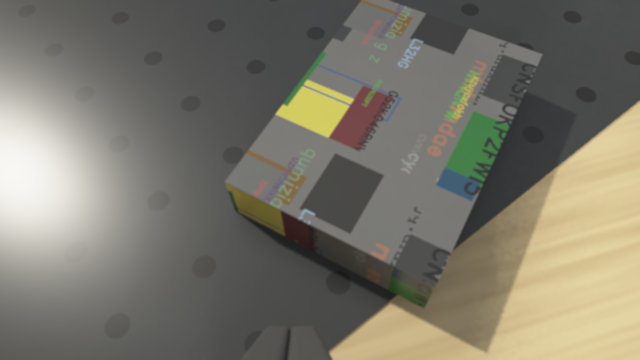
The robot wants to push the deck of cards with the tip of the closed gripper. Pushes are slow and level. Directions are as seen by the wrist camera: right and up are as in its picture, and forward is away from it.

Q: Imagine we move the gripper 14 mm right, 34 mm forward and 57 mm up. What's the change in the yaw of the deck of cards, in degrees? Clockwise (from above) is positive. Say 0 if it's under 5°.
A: 11

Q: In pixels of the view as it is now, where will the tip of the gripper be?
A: [340, 139]

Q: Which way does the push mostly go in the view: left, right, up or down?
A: up

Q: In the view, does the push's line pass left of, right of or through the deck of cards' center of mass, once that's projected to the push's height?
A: Left of it
